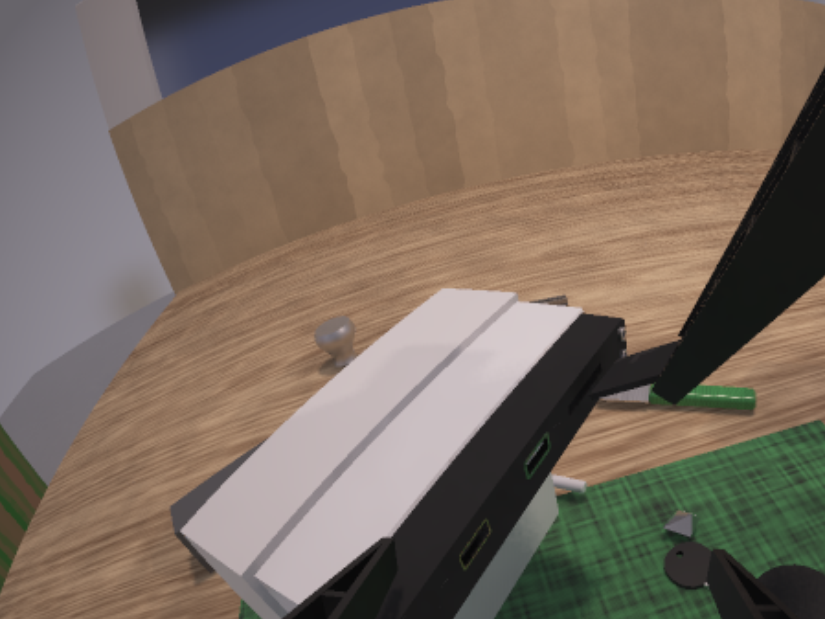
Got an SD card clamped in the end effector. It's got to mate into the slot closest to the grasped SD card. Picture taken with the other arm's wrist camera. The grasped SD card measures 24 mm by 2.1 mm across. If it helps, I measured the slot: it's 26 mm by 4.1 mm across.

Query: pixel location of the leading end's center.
[605, 378]
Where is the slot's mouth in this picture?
[585, 388]
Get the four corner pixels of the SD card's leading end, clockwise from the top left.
[617, 358], [619, 364], [591, 400], [588, 394]
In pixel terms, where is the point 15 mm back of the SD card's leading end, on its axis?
[645, 366]
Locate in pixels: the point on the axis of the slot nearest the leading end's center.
[604, 391]
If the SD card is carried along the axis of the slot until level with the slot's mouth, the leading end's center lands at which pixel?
[586, 375]
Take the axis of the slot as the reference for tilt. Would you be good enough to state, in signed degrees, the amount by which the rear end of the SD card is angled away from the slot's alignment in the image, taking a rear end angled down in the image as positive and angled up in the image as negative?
-23°
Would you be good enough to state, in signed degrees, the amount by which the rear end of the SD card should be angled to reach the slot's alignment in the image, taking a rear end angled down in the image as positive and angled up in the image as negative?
+23°
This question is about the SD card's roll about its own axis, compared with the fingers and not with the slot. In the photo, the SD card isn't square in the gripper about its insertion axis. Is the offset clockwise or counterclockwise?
Clockwise
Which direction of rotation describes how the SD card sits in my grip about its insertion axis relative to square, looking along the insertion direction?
Clockwise
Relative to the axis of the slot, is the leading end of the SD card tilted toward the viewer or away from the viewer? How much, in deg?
Away, 15 degrees
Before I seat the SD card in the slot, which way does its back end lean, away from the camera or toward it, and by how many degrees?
Toward the camera, by 15 degrees.
